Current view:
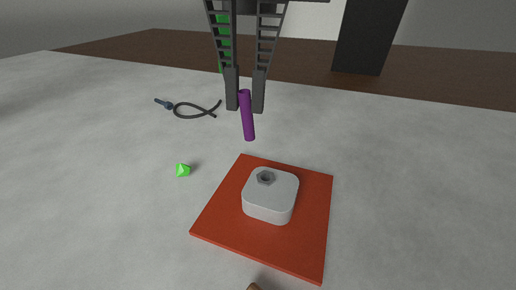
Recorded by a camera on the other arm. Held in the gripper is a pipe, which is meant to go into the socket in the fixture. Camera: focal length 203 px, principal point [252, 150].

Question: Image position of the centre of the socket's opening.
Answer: [265, 177]
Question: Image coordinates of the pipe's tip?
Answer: [249, 138]
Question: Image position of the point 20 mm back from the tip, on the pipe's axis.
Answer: [247, 120]
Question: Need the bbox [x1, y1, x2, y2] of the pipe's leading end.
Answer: [244, 135, 255, 141]
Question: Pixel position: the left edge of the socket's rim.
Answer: [260, 177]
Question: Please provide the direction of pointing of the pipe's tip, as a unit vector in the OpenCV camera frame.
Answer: [0.09, 0.76, 0.64]
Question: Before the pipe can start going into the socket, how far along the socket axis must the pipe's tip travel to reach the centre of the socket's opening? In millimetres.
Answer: 35 mm
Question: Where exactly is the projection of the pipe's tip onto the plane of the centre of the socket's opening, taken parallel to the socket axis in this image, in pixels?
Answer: [250, 164]
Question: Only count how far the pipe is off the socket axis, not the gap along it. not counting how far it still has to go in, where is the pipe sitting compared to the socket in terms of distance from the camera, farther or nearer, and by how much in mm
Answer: farther, 17 mm
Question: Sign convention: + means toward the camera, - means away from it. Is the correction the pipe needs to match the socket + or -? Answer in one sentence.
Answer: The correction is +.
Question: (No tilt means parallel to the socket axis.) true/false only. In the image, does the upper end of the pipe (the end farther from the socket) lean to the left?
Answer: true
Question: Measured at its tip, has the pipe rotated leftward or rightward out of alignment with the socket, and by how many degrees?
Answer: Rightward, 5°
